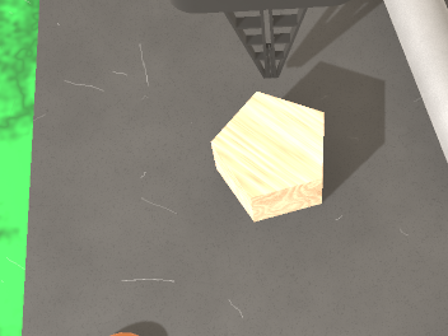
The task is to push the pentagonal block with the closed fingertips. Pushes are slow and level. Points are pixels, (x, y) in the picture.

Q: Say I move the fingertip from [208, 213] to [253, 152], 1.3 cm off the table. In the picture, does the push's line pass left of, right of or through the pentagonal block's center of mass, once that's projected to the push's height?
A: Left of it

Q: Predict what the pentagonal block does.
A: It slides, and turns clockwise by about 20° (seen from above).
